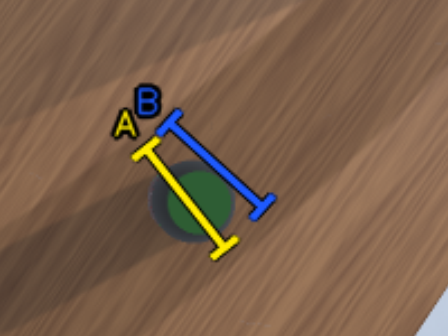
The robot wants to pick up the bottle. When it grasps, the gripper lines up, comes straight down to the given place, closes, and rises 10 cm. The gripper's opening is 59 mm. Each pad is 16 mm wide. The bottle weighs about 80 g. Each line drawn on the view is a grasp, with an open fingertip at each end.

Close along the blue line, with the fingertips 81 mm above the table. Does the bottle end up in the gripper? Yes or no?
No
